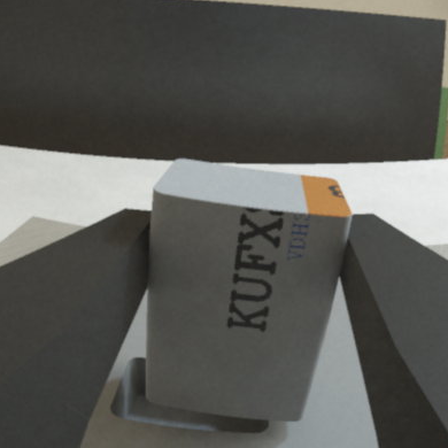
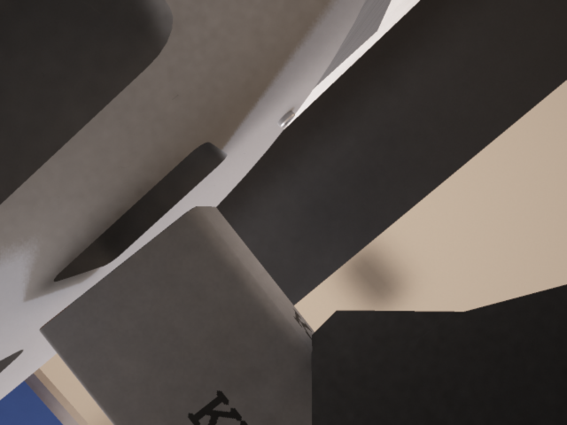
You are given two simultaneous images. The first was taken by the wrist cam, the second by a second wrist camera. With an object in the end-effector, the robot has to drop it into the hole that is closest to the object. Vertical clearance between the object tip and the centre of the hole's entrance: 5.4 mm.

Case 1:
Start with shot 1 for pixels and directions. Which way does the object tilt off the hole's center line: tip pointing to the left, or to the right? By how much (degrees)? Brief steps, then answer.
Tip at (227, 383)
50 mm back along its center line: (253, 191)
If it were straight, that would be at (237, 190)
The difference has a component of 16.5 px to the right
At about 5.43 px/mm, that's 16.5 / 5.43 = 3.0 mm
Its back end leans asin(3.0 / 50) = 3° that way, so its tip points to the left
Final answer: 3° left
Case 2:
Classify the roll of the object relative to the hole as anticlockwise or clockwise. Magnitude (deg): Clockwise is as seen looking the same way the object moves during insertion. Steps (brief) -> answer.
Across its tip, its midline runs from (154, 371) to (302, 390)
Matched to the hole, that would run from (154, 372) to (301, 388)
So it's rolled about 2° clockwise
Final answer: 2° clockwise
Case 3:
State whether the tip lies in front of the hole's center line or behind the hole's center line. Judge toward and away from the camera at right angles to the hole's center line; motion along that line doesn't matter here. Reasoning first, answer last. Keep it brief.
Shot 1: tip at (227, 383), hole at (192, 394)
Shot 2: tip at (137, 261), hole at (150, 211)
Let g be the gap along the axis, d the offset away from shot 1's camera, and s the offset to the right in shot 1
s ≈ 8.0 mm
In shot 1 it looks 2.7 mm out along the axis: 0.68 g + 0.73 d - 0.04 s = 2.7
In shot 2 it looks 5.7 mm out along the axis: 0.98 g + 0.2 d + 0.08 s = 5.7
Solving: g = 5.3 mm, d = -0.8 mm
Final answer: in front
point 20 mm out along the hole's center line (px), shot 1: (191, 334)
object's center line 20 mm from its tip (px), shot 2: (203, 344)
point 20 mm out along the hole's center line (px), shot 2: (221, 290)
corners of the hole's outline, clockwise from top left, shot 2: (46, 285), (205, 139), (229, 155), (110, 263)
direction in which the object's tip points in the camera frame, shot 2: [-0.62, -0.78, 0.00]
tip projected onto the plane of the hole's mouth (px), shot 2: (118, 240)
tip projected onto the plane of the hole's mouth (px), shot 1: (227, 398)
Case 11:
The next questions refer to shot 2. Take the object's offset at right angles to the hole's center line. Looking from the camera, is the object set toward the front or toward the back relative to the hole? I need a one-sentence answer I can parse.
It is set toward the back.
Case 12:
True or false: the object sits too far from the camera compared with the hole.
True
